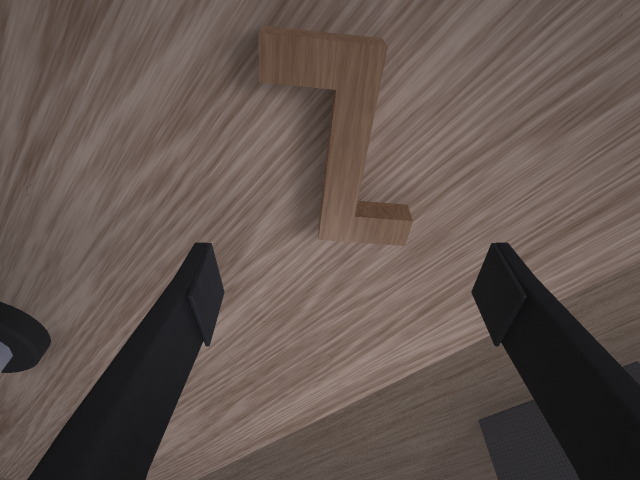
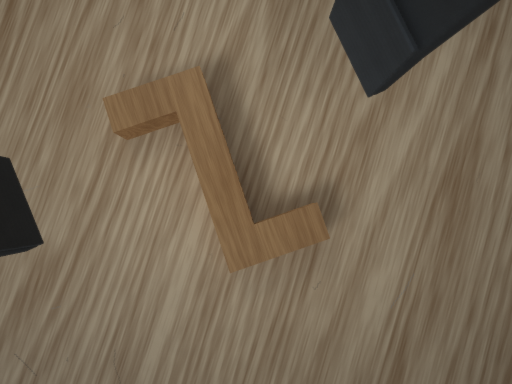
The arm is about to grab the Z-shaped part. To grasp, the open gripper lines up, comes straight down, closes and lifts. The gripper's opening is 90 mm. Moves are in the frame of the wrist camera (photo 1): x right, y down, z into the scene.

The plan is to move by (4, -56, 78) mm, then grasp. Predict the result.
It's held firmly, and lifts cleanly.

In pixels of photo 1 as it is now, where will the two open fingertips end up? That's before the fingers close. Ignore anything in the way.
(266, 158) and (424, 158)

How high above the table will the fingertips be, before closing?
11 mm

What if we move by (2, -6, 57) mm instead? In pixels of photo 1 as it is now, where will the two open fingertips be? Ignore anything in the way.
(255, 247) and (433, 247)

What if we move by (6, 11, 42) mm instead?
(258, 285) and (453, 285)

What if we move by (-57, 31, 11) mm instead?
(74, 350) and (313, 350)

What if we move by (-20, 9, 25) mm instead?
(188, 284) and (405, 284)

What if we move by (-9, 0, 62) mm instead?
(236, 258) and (409, 258)

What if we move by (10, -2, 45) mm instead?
(266, 257) and (457, 257)

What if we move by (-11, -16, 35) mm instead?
(216, 227) and (418, 227)

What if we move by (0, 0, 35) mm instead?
(241, 262) and (444, 262)
